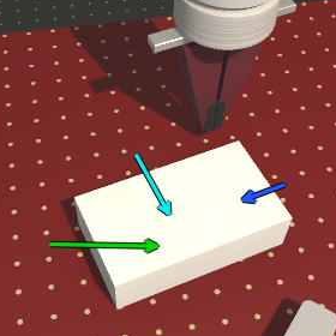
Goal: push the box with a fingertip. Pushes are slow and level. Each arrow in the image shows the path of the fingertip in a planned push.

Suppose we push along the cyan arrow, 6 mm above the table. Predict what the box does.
It slides along with almost no turn.
